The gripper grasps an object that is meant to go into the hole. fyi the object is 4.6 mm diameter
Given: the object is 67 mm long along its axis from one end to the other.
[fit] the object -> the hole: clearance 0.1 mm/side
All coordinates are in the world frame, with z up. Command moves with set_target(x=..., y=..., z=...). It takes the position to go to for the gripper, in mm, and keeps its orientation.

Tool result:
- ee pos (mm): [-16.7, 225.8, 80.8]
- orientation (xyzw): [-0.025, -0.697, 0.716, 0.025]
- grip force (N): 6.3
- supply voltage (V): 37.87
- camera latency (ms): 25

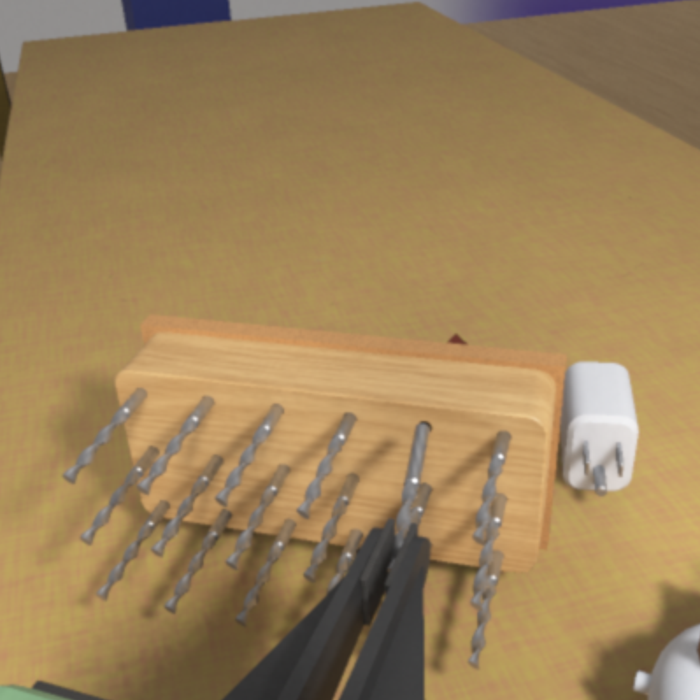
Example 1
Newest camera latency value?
25 ms
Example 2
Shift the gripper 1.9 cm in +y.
set_target(x=-16.7, y=244.8, z=80.8)
